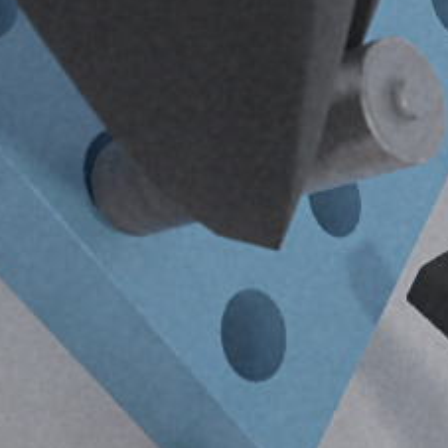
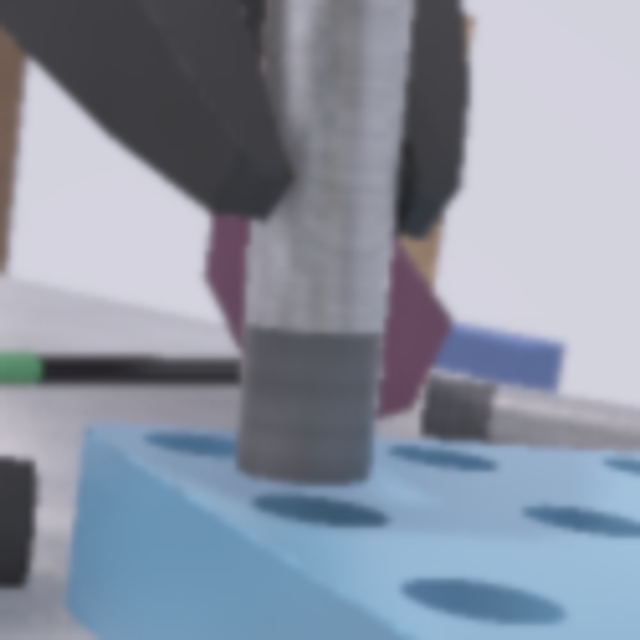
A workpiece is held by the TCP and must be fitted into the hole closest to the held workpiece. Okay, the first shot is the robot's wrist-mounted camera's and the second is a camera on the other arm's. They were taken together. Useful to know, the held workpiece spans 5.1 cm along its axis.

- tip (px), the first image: (133, 187)
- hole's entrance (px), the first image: (125, 177)
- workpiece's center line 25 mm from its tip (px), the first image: (251, 149)
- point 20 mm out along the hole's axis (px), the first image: (220, 147)
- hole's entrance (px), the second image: (321, 510)
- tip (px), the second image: (302, 475)
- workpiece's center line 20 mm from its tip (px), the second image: (317, 281)
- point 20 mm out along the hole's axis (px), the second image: (348, 321)
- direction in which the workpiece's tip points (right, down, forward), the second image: [-0.07, 0.97, 0.21]
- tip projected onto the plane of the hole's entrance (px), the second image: (297, 510)
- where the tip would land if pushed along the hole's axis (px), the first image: (116, 192)
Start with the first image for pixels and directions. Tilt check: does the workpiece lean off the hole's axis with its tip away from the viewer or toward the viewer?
away
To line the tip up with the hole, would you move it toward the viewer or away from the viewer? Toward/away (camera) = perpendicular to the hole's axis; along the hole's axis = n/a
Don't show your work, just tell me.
away
